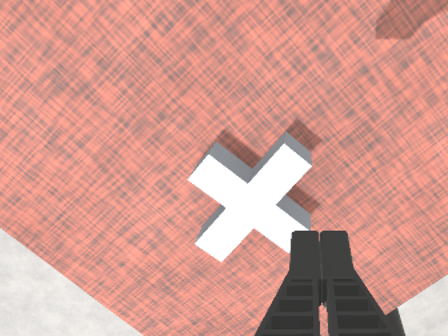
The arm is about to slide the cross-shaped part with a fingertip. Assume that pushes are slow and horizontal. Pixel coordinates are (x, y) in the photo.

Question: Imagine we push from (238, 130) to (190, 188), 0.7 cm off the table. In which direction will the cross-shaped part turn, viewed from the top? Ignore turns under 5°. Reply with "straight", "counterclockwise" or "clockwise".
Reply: counterclockwise
